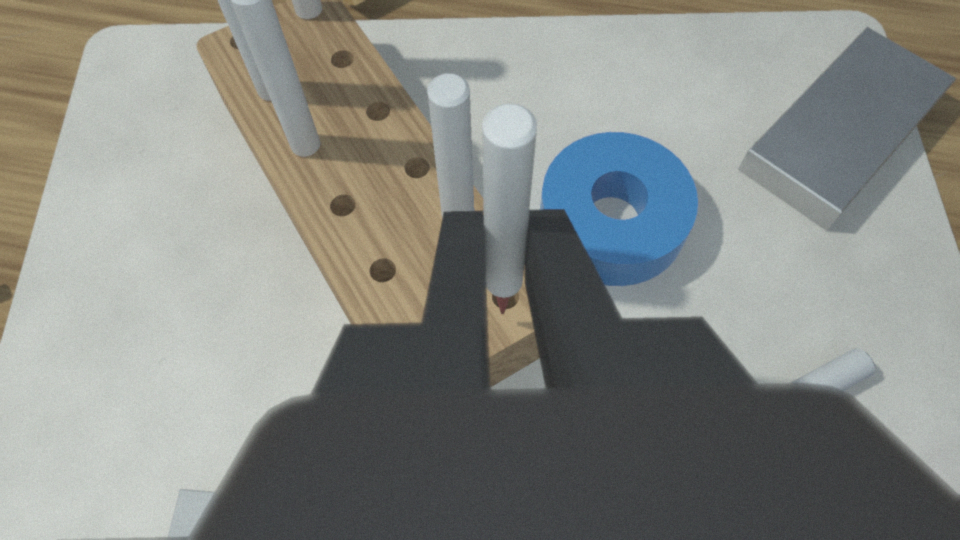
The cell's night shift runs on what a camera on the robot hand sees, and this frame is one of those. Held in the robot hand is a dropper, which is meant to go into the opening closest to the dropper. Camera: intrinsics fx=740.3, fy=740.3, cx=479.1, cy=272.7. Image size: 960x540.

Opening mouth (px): (505, 296)
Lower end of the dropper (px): (502, 312)
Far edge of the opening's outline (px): (505, 284)
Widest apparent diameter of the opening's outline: 27 px
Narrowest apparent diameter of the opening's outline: 25 px
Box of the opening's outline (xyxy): [491, 284, 519, 309]
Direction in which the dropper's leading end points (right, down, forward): [0.01, 0.44, 0.90]
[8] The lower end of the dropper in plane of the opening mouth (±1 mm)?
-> No
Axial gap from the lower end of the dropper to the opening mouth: 0.69 cm
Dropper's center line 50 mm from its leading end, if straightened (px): (505, 230)
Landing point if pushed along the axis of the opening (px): (502, 321)
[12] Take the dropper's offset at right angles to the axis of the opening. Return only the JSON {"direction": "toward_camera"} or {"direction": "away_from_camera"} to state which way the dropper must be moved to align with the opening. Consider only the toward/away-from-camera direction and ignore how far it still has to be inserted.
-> {"direction": "away_from_camera"}
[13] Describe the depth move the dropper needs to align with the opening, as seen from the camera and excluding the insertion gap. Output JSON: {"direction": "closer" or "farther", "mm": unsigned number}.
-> {"direction": "farther", "mm": 8.3}
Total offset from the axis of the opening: 0.83 cm
